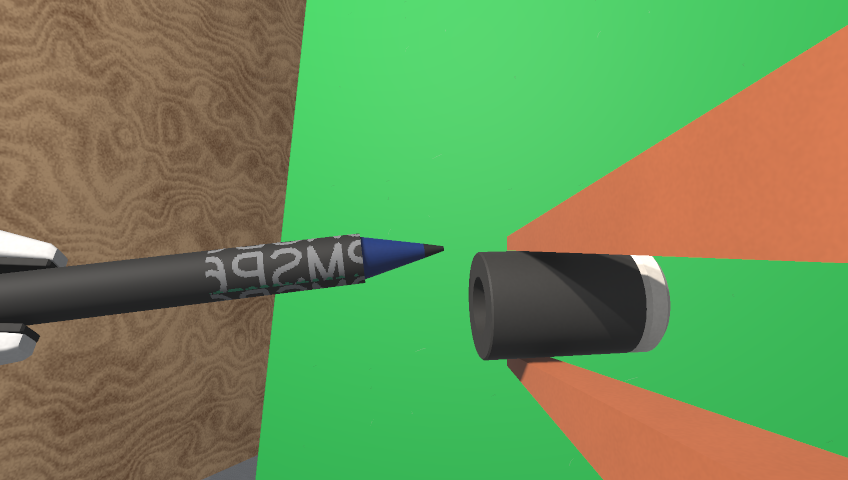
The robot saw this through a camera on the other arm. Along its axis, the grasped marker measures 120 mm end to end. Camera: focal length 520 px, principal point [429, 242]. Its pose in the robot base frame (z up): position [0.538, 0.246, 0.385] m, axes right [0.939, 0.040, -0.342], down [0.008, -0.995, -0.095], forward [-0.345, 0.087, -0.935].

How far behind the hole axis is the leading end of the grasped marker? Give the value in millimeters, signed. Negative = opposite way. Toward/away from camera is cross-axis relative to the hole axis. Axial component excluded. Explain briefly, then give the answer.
Leading end at [443, 248], hole at [479, 305]
Gap along the axis ≈ 7.6 mm
Pushed straight in, it lands at [473, 247]
Its miss has a component of 3.3 px away from the viewer
Scale that way ≈ 0.86 px/mm
Offset = 3.3 / 0.86 = 3.8 mm
Answer: +3.8
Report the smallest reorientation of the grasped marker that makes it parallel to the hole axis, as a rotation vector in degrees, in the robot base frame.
[-2, 0, -5]
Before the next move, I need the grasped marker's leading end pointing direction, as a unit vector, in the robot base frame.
[0.88, 0.17, -0.45]
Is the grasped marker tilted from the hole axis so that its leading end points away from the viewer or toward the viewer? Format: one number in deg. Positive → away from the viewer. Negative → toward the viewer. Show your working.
If it were straight, the grasped marker would be seen about 81° from end-on
It's seen about 81° from end-on
Its tail end leans 81 - 81 = 0°
Answer: 0
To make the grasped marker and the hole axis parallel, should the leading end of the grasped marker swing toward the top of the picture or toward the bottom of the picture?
Down
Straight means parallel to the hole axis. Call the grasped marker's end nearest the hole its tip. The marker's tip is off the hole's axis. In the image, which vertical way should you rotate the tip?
Down
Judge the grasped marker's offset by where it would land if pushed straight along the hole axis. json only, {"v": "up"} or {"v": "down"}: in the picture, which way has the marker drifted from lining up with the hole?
{"v": "up"}
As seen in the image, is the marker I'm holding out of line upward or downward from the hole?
upward
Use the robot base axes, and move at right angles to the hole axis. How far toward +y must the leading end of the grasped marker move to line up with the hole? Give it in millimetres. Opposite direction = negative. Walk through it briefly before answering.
Move toward the bottom of the picture ≈ 14.3 mm, along [0.06, -1.00, -0.04]
Move away from the viewer ≈ -3.8 mm, along [-0.46, 0.01, -0.89]
y: 14.3 × -1.0 + -3.8 × 0.01 = -14.3 mm
Answer: -14.3
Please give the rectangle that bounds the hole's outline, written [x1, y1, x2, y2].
[473, 276, 485, 334]
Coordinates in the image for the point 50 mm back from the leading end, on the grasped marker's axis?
[235, 273]
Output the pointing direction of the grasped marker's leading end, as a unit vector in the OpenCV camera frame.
[0.98, -0.12, 0.13]
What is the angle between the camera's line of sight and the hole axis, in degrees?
78°
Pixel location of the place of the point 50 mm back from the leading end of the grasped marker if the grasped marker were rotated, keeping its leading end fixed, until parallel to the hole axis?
[235, 253]
